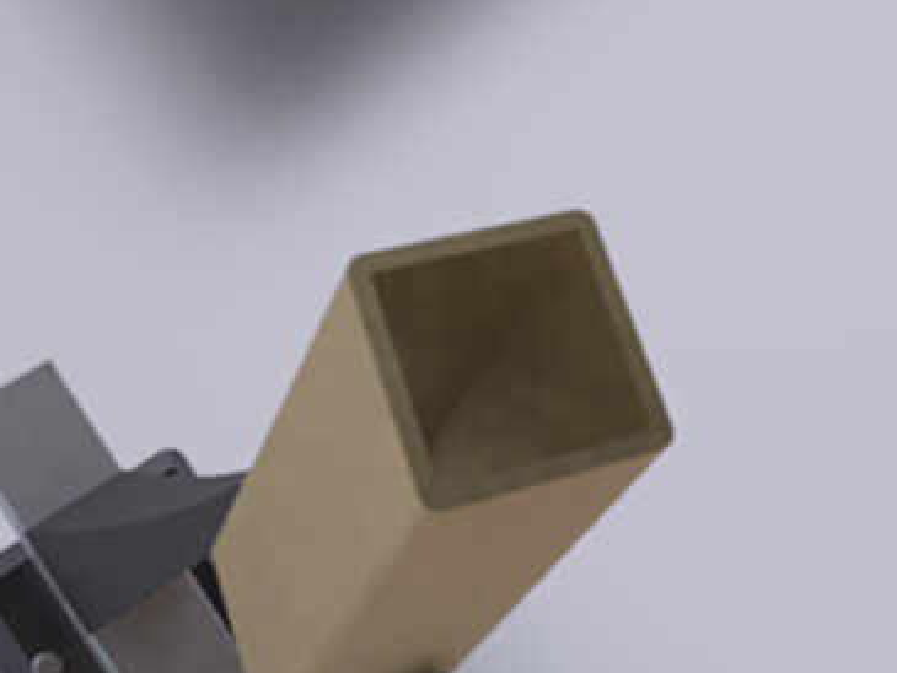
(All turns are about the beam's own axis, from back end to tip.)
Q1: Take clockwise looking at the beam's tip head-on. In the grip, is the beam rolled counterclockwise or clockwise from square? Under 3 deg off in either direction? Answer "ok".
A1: clockwise
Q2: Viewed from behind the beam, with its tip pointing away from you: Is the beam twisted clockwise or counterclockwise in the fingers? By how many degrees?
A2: 20 deg counterclockwise
